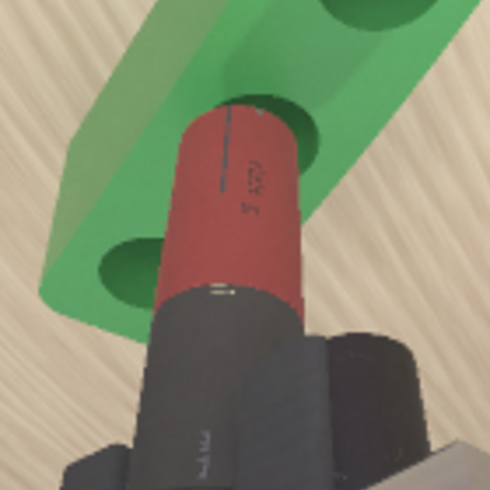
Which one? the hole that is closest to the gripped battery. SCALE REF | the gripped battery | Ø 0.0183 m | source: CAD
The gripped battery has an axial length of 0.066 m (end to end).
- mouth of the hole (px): x=256, y=145
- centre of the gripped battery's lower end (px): x=238, y=151
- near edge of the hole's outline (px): x=253, y=94
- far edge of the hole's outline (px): x=259, y=191
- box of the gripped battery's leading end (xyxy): [179, 104, 297, 195]
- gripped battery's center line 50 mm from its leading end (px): x=222, y=416
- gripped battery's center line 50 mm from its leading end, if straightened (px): x=253, y=424
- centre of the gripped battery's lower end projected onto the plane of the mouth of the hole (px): x=237, y=127
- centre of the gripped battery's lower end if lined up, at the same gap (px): x=258, y=169

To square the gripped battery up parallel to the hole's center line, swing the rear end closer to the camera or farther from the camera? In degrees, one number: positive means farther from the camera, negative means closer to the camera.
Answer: 2.2

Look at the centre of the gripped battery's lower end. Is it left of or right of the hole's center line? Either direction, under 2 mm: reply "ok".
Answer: left

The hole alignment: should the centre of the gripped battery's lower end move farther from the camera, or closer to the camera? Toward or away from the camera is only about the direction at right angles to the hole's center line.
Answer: farther

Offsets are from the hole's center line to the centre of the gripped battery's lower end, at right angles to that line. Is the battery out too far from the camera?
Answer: No

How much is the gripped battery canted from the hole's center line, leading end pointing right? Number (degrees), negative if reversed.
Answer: 3.7

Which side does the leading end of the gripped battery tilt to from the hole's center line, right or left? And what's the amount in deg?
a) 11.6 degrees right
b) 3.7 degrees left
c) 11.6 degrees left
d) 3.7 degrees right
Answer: d
